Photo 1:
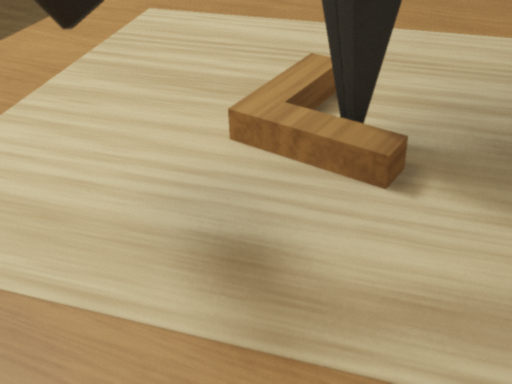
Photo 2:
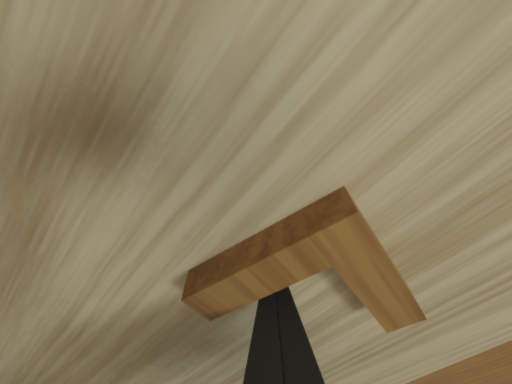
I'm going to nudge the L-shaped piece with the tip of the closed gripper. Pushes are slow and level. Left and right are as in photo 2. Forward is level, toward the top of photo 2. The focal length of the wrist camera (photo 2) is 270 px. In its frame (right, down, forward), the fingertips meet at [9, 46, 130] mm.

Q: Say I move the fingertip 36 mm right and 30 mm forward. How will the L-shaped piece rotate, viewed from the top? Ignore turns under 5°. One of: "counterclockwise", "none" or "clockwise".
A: none

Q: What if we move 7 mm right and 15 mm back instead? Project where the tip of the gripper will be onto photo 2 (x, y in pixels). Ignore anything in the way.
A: [286, 305]

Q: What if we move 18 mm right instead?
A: [312, 286]
